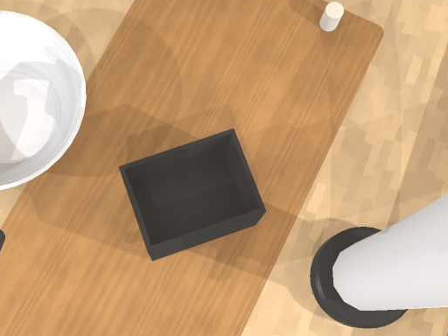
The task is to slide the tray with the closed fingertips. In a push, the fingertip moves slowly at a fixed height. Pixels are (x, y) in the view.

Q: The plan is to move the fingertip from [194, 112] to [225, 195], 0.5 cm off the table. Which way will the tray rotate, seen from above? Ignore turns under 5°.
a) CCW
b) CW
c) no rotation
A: b

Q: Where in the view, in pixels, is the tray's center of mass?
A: [191, 199]

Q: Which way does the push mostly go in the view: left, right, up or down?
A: down
